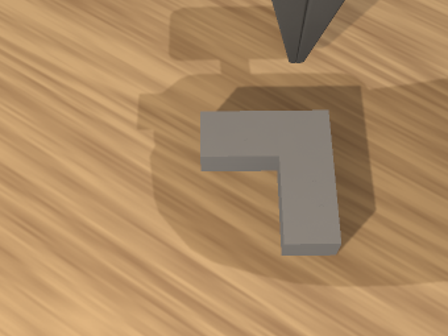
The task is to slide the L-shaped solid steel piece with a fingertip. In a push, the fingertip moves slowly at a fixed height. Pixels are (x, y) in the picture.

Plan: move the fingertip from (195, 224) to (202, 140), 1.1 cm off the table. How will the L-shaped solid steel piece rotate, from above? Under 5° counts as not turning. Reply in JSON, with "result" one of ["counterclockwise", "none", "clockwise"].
{"result": "clockwise"}
